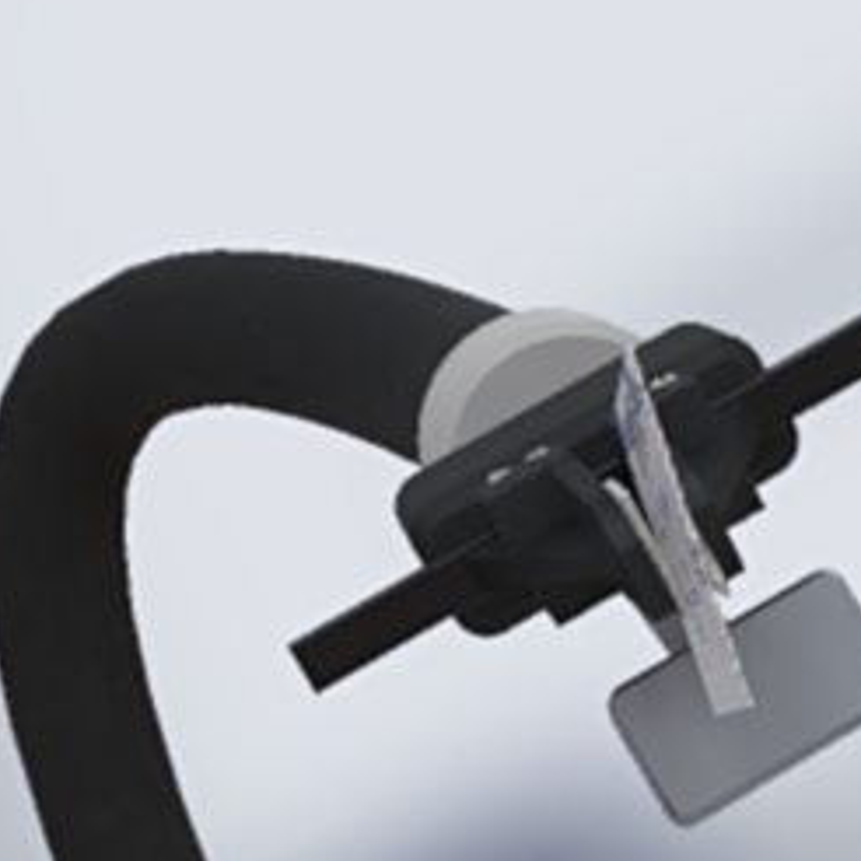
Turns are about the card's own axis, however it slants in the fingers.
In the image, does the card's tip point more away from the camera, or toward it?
toward

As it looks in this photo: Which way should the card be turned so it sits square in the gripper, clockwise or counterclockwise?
counterclockwise

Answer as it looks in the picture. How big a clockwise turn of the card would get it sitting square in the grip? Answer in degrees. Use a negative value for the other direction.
-12

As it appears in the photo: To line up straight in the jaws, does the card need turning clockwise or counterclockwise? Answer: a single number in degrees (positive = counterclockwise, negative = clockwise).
12

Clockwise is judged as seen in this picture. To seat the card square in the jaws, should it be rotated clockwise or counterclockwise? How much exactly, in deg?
counterclockwise, 12 degrees
